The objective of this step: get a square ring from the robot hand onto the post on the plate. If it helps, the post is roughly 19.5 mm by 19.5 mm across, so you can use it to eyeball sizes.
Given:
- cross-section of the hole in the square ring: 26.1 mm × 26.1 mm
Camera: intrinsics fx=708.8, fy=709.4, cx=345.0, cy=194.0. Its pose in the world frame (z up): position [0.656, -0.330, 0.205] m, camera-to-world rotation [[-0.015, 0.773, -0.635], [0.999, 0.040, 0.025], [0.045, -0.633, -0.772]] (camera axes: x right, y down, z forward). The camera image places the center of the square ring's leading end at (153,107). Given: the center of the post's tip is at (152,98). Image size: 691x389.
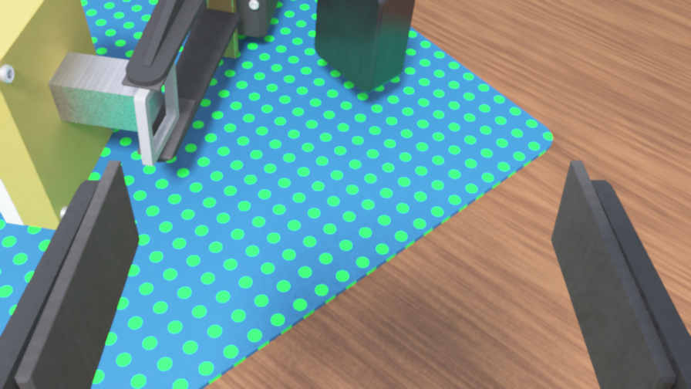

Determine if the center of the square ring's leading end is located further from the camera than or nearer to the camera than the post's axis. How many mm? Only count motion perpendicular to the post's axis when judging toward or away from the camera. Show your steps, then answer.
Leading end at (153,107), post at (152,98)
Gap along the axis ≈ 1.7 mm
Pushed straight on, it lands at (148,106)
Its miss has a component of 2.8 px nearer to the camera
Scale that way ≈ 0.89 px/mm
Offset = 2.8 / 0.89 = 3.1 mm
So: 3.1 mm nearer
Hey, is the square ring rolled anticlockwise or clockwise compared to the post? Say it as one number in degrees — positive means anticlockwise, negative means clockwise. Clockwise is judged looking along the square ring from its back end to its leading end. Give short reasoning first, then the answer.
Across its leading end, its midline runs from (149,71) to (156,140)
Matched to the post, that would run from (147,75) to (158,136)
So it's rolled about 7° clockwise
So: -7
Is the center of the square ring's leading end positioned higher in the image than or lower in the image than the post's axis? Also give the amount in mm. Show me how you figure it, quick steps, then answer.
Leading end at (153,107), post at (152,98)
Gap along the axis ≈ 1.7 mm
Pushed straight on, it lands at (148,106)
Its miss has a component of 8.4 px toward the bottom of the picture
Scale that way ≈ 2.53 px/mm
Offset = 8.4 / 2.53 = 3.3 mm
So: 3.3 mm lower
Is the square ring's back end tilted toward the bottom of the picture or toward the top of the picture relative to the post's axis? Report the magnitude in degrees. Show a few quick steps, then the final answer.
Leading end at (153,107)
10 mm back along its center line: (177,111)
If it were straight, that would be at (177,111)
The difference has a component of 0.6 px toward the bottom of the picture
At about 2.54 px/mm, that's 0.6 / 2.54 = 0.2 mm
Its back end leans asin(0.2 / 10) = 1° that way, so its leading end points toward the top of the picture
So: 1° down
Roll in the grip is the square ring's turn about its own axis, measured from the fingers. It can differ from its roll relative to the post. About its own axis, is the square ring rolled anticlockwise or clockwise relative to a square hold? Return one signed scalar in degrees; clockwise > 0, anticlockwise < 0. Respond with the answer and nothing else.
7
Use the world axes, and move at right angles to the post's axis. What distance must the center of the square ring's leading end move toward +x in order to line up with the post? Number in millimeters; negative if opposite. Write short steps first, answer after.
Move toward the bottom of the picture ≈ -3.3 mm, along [0.71, -0.10, -0.70]
Move further from the camera ≈ 3.1 mm, along [-0.69, 0.10, -0.72]
x: -3.3 × 0.71 + 3.1 × -0.69 = -4.5 mm
So: -4.5
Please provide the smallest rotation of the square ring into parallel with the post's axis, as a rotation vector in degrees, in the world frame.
[2, 0, 0]
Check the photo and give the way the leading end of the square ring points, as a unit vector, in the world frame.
[-0.14, -0.99, 0.03]
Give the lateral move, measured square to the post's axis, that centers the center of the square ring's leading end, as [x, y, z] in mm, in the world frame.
[-4.5, 0.6, 0.1]
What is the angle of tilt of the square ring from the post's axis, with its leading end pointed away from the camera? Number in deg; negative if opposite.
-1
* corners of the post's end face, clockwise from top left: (156,64), (164,100), (148,133), (140,97)
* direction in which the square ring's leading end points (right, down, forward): [-0.98, -0.17, 0.04]
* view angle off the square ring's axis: 72°
